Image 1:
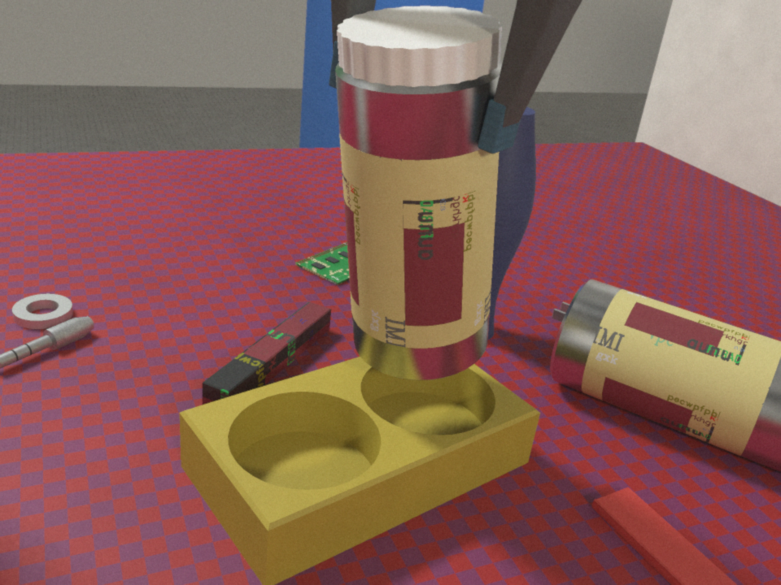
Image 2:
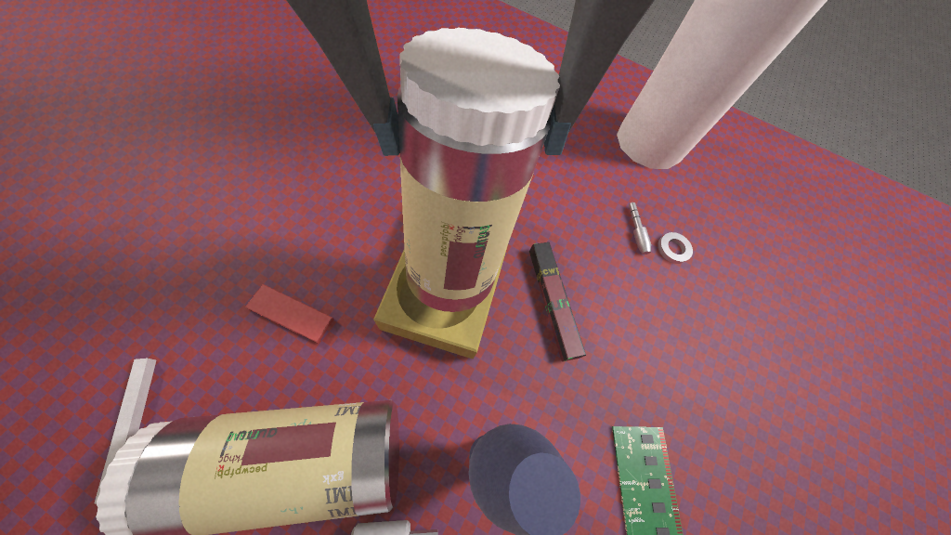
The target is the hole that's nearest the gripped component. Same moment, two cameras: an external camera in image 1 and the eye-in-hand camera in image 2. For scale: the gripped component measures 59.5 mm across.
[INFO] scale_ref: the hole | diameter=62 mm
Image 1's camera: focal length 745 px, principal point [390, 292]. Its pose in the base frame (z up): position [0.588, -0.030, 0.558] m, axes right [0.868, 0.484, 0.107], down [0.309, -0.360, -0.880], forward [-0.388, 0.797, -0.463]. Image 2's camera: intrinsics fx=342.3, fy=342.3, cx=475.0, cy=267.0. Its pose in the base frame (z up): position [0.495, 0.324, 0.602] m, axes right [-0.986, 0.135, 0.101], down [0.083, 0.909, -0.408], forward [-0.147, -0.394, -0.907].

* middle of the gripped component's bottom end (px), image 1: [420, 339]
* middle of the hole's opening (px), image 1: [428, 391]
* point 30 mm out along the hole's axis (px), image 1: [437, 335]
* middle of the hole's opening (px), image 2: [439, 287]
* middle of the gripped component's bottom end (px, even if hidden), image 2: [450, 273]
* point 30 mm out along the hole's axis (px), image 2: [439, 271]
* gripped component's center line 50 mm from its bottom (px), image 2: [457, 225]
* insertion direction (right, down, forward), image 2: [-0.10, 0.41, 0.91]
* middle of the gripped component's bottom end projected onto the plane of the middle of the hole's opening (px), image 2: [449, 286]
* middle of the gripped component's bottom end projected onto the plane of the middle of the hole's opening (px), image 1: [413, 385]

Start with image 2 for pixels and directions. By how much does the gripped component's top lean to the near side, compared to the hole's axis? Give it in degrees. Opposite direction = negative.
-10

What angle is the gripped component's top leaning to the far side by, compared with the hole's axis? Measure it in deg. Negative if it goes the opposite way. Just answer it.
+10

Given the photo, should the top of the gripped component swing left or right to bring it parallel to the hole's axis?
left

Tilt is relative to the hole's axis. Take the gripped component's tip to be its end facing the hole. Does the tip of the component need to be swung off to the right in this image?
Yes.

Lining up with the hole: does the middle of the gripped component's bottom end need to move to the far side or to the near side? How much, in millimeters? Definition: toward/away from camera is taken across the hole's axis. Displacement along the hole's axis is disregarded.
near side, 0.9 mm

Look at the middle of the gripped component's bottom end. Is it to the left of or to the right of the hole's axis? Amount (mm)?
right, 7.5 mm

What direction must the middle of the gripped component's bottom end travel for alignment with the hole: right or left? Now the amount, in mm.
left, 7.5 mm
